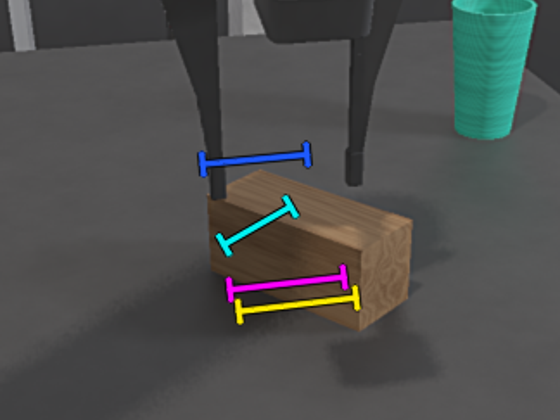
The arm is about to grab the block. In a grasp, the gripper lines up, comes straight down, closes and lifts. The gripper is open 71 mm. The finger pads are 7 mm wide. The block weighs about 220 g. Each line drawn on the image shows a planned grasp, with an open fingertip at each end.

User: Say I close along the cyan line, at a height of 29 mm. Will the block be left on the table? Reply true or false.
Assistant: false
